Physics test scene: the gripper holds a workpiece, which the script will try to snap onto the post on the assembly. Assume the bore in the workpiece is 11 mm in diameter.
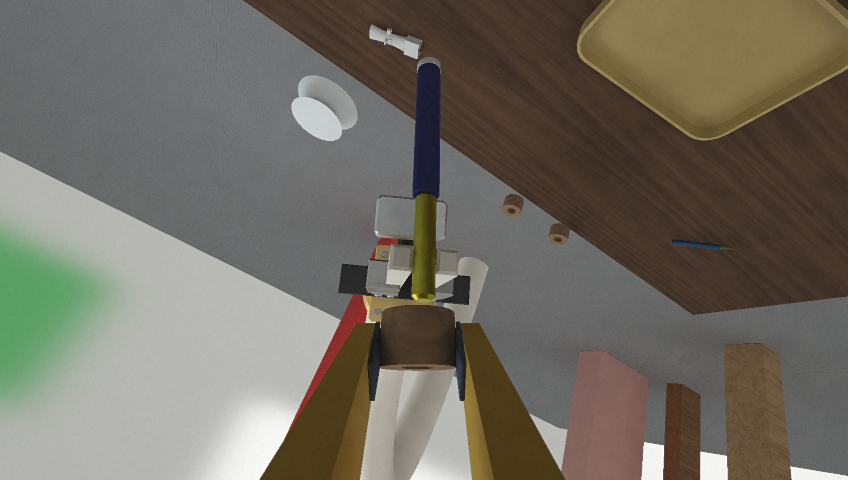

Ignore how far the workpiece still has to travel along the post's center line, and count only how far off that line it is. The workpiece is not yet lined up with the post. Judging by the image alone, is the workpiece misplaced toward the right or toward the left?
Toward the left

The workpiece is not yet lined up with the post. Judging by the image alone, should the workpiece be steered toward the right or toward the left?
Toward the right

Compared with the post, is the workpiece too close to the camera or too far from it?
Too close

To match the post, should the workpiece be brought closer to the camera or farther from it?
Farther
